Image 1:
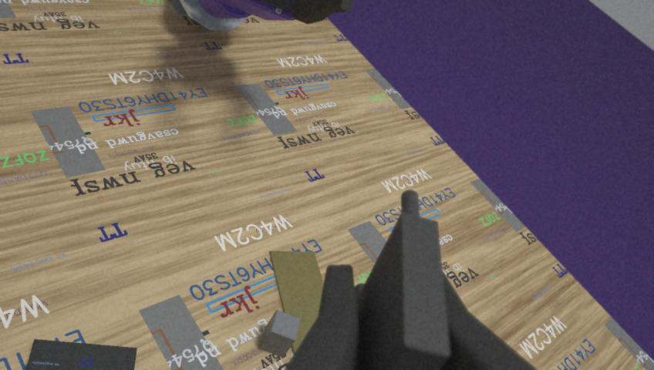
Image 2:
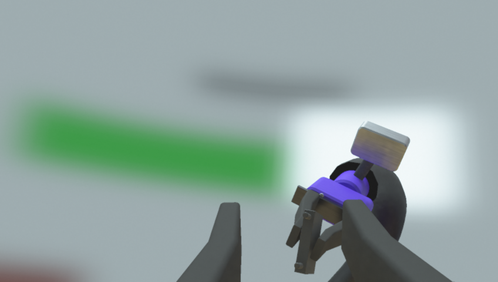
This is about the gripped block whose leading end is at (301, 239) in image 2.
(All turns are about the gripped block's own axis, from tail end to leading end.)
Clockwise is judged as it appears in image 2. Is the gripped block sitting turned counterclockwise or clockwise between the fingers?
Counterclockwise
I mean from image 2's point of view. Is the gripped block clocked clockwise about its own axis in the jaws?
No
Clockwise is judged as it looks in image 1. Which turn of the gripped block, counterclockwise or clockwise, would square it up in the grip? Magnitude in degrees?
18 deg counterclockwise
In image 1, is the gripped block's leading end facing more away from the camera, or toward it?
Away
